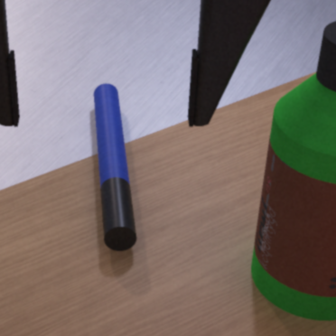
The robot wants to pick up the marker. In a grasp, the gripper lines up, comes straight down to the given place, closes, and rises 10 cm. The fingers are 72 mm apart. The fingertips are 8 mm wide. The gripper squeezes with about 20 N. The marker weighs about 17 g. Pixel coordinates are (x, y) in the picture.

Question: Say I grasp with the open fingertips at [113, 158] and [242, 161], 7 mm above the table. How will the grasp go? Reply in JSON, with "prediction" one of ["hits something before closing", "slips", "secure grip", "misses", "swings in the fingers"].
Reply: {"prediction": "hits something before closing"}
